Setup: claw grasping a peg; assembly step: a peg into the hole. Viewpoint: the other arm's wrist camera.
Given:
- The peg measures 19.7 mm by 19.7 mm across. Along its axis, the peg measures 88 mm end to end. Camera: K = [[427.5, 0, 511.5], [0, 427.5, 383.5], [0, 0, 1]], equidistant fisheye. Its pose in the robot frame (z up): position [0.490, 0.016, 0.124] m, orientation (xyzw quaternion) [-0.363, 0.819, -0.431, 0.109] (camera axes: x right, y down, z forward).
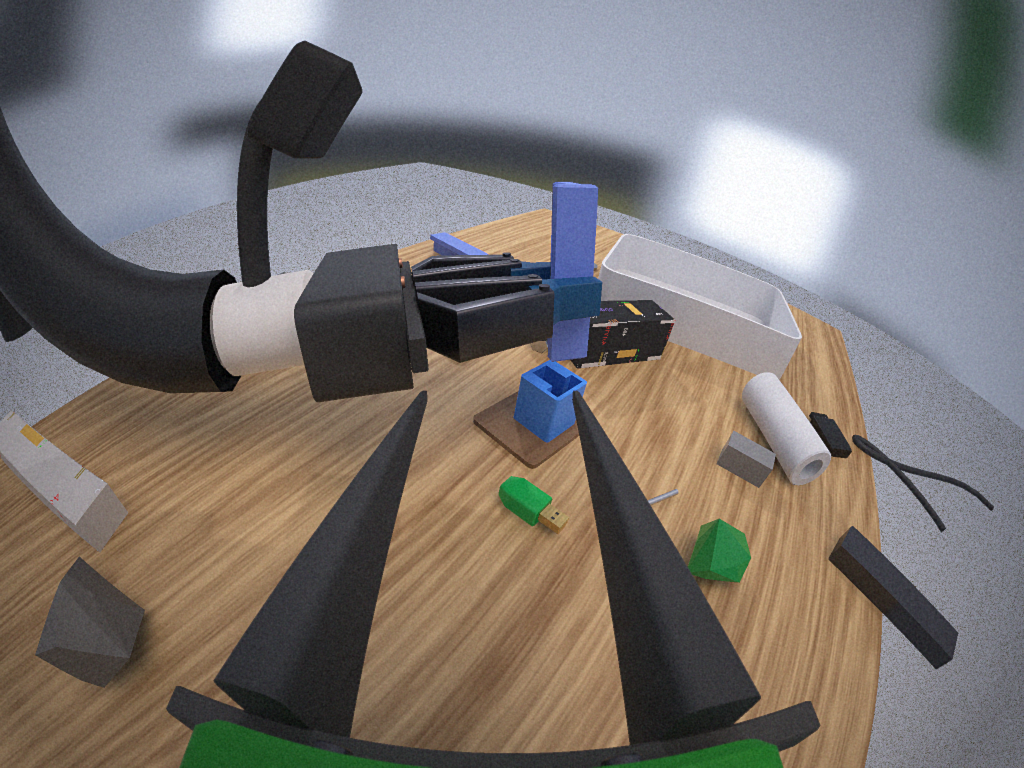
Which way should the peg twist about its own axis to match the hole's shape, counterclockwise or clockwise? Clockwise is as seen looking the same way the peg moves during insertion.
Counterclockwise
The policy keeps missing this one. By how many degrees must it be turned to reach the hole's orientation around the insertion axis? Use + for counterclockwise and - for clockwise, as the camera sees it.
31°
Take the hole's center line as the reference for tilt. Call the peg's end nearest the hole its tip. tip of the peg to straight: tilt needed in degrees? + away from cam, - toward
+5°
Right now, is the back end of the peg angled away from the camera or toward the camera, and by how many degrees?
Away from the camera, 5 degrees
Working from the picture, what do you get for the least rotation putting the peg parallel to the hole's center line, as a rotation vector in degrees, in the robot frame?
[0, -10, 0]
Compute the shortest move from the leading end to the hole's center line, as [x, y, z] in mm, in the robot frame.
[-0.6, 1.9, 0.0]
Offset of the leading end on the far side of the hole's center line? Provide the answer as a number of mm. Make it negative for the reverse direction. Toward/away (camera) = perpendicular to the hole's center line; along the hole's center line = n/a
2
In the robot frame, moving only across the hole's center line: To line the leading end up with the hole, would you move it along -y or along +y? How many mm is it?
+y, 2 mm
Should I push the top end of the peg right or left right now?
Right
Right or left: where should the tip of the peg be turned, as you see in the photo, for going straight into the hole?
left
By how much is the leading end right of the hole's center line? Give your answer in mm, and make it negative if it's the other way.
1
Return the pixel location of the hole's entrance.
(554, 378)
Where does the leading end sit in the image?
(562, 352)
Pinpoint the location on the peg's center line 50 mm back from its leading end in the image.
(566, 260)
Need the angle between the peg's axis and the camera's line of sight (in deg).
64°
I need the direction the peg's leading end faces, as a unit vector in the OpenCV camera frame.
[0.00, 0.86, 0.51]
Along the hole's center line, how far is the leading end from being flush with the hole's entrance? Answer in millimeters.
16 mm
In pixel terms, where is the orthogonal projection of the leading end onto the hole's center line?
(560, 354)
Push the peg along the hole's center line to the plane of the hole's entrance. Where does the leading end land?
(556, 377)
